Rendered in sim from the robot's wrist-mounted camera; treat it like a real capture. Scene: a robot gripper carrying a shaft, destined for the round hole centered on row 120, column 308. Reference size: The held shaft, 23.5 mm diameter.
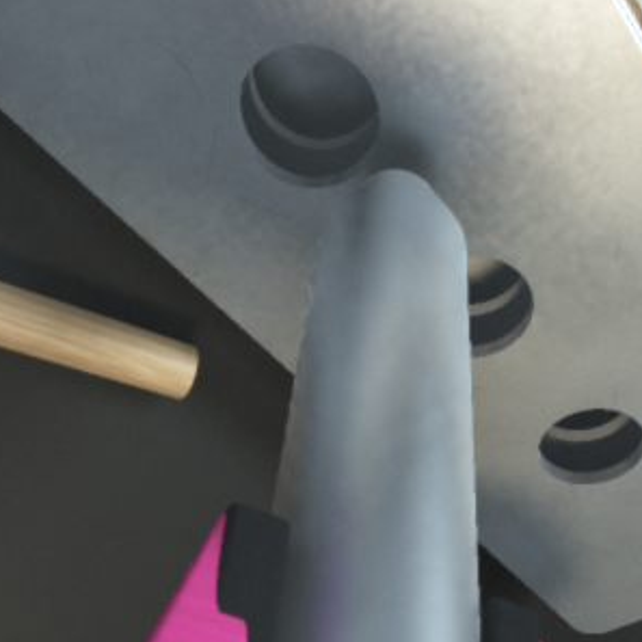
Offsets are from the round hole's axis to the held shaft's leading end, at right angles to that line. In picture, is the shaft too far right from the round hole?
Yes
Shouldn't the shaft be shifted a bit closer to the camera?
Yes
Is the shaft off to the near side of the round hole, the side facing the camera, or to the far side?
far
